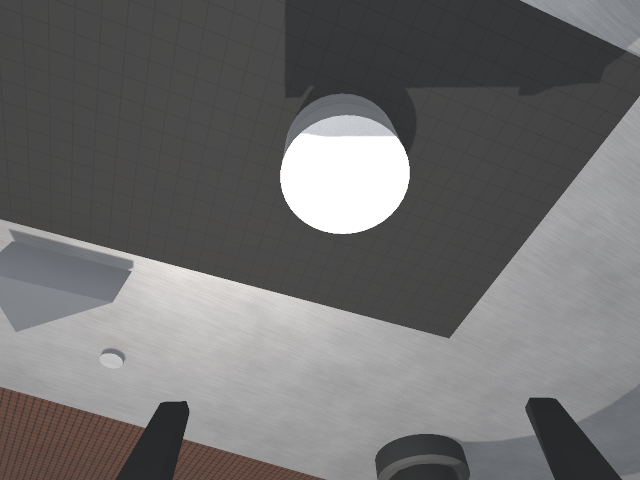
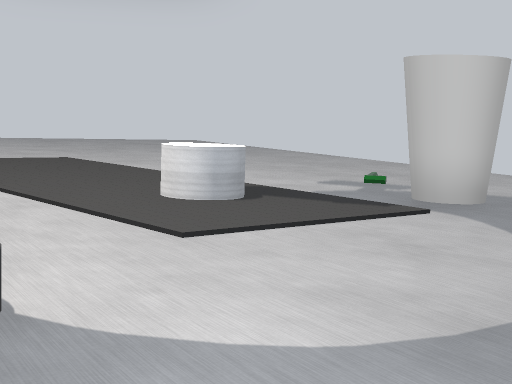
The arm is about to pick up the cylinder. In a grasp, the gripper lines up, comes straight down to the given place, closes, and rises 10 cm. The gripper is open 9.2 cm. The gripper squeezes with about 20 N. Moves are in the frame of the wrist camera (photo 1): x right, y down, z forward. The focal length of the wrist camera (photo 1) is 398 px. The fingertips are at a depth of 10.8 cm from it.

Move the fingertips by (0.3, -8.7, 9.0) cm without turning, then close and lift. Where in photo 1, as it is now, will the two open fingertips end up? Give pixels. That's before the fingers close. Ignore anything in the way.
(254, 154) and (438, 153)

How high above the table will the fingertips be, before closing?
2.1 cm

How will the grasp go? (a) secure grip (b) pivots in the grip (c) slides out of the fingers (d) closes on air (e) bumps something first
a

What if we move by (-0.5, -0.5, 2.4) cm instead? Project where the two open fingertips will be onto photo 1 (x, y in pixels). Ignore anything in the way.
(197, 360) and (473, 357)

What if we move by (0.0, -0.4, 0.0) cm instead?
(188, 390) and (527, 387)

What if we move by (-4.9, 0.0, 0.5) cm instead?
(19, 398) and (343, 395)
